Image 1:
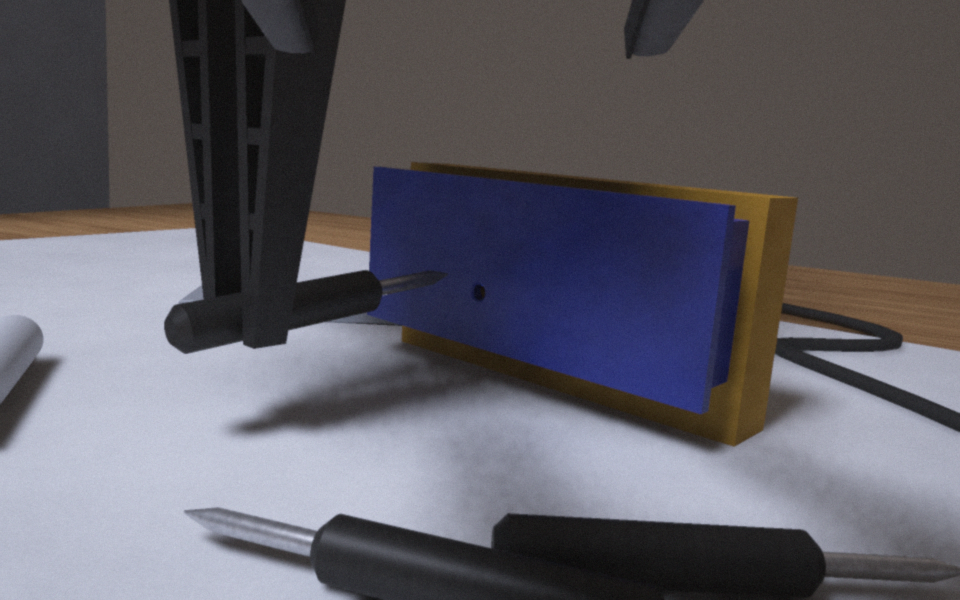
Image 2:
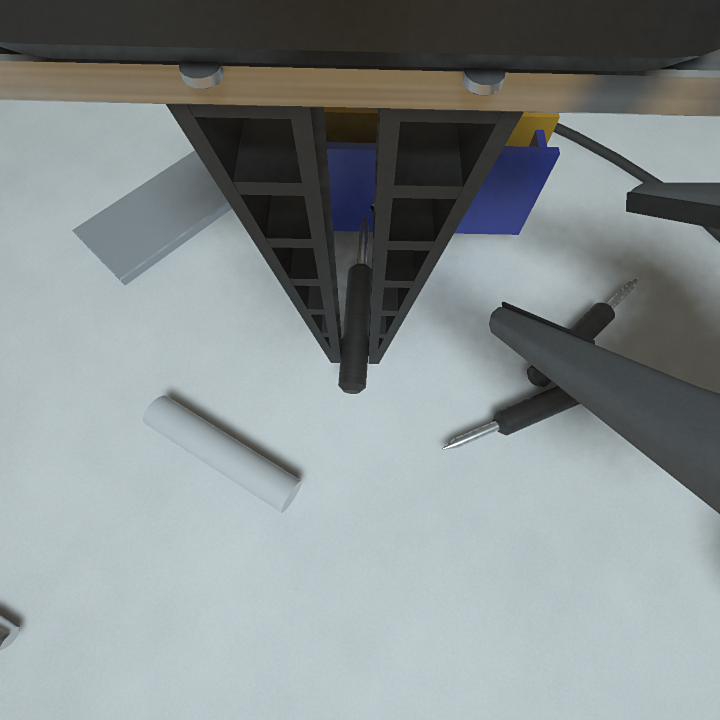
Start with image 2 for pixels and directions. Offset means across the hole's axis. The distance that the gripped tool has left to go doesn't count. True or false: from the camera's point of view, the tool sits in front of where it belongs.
True
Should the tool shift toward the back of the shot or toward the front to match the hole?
Toward the back
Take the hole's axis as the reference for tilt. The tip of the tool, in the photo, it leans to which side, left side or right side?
right
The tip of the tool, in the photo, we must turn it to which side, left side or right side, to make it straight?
left
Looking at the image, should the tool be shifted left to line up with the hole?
No
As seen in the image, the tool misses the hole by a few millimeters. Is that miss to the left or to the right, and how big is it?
To the left, 3.8 mm
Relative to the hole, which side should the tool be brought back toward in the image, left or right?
Right
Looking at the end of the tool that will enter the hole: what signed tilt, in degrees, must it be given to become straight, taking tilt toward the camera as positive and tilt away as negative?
-5°
